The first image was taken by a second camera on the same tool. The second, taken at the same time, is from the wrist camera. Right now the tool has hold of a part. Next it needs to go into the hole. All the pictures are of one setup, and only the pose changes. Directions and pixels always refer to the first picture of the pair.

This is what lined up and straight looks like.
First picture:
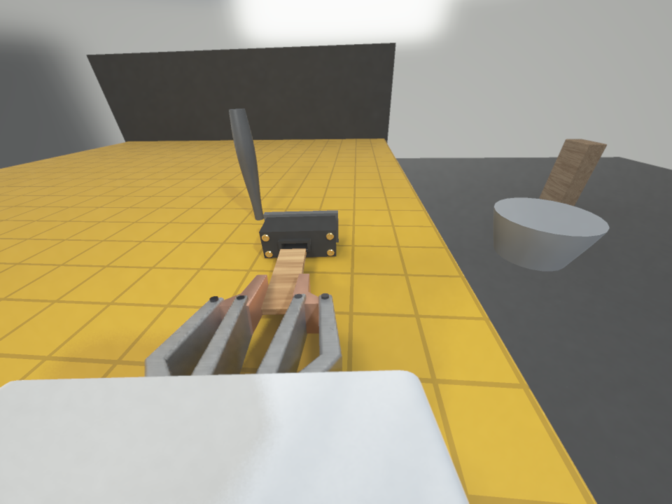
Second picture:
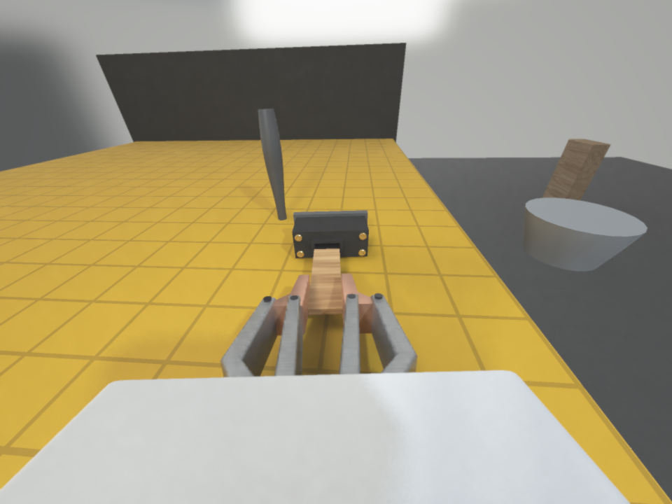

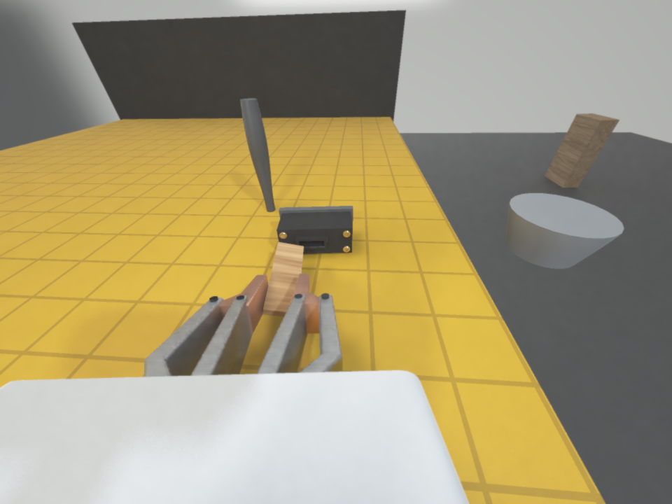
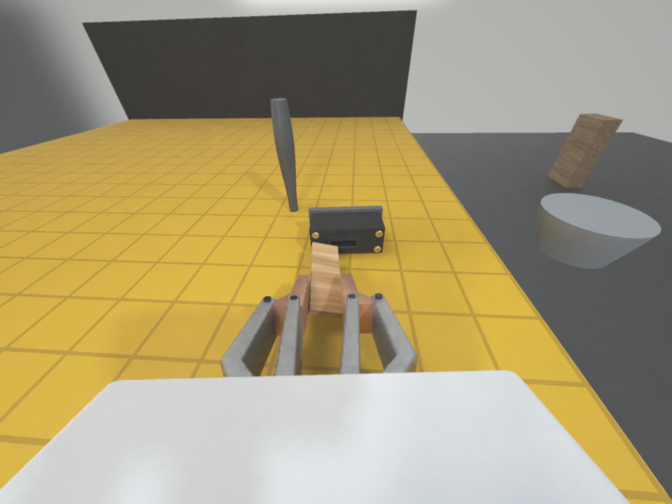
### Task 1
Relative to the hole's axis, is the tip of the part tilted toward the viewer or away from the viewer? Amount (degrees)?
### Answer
1° toward
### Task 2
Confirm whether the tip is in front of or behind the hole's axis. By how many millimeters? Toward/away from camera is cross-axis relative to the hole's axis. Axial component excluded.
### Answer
2.6 mm in front
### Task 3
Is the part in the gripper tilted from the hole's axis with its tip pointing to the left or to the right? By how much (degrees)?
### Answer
2° left
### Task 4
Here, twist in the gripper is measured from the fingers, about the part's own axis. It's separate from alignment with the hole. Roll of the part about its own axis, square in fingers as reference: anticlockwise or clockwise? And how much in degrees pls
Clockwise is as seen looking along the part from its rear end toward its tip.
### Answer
16° clockwise
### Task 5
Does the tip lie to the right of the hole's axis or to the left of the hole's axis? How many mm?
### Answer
18.4 mm left
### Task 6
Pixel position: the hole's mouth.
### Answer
[311, 244]

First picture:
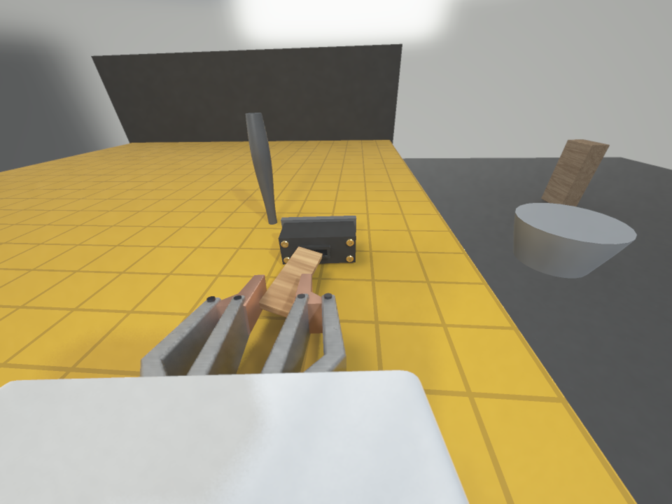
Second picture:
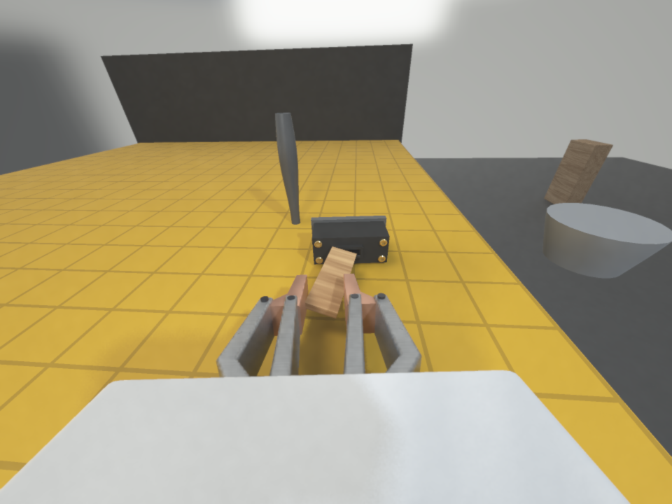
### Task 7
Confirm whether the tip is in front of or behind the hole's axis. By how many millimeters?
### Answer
2.6 mm in front
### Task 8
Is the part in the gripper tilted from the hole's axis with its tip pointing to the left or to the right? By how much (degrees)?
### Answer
15° right
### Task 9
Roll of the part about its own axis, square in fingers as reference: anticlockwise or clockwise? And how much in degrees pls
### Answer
12° clockwise
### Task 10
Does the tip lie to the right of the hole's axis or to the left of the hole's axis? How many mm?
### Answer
3.5 mm left
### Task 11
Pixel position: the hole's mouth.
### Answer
[314, 253]
